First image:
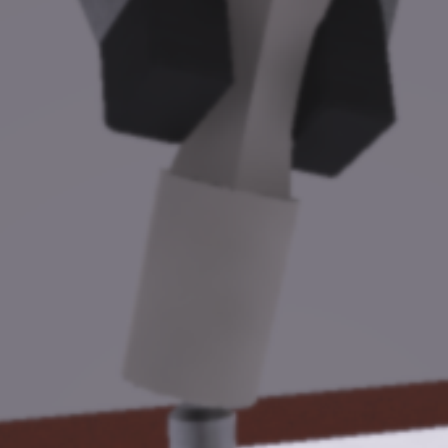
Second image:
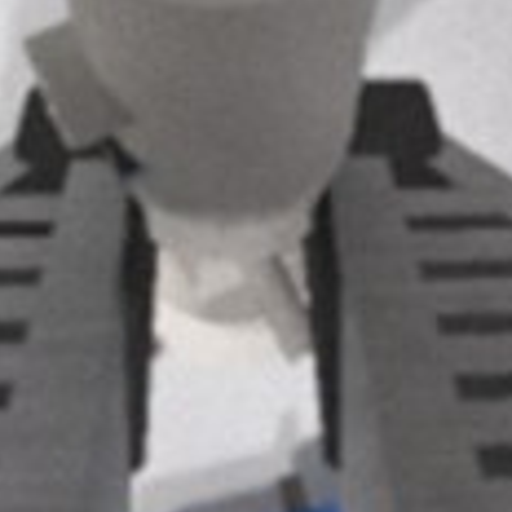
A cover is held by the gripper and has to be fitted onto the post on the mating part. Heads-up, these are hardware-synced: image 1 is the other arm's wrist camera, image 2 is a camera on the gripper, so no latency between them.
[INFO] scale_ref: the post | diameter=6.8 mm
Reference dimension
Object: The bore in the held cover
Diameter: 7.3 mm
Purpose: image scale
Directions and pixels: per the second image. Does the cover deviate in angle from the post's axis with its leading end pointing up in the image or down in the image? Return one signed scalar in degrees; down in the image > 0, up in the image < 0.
6
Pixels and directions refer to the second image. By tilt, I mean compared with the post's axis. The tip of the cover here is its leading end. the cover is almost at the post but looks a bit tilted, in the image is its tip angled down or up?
its tip is angled down.
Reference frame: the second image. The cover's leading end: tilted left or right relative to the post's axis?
Right
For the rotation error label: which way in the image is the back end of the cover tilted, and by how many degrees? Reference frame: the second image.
Left, 13°
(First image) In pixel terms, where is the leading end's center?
(188, 389)
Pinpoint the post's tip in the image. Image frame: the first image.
(200, 404)
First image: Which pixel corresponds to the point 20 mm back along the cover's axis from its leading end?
(228, 191)
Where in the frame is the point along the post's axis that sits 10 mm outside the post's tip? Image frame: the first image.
(195, 307)
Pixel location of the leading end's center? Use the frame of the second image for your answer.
(229, 278)
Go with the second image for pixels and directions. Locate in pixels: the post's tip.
(205, 285)
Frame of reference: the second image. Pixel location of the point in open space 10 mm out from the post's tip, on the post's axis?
(234, 275)
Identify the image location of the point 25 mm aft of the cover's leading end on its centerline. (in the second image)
(227, 207)
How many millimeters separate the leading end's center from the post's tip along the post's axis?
1.9 mm
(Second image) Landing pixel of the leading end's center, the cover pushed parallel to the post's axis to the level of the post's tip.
(223, 280)
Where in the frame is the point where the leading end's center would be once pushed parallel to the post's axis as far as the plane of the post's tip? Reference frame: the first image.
(189, 406)
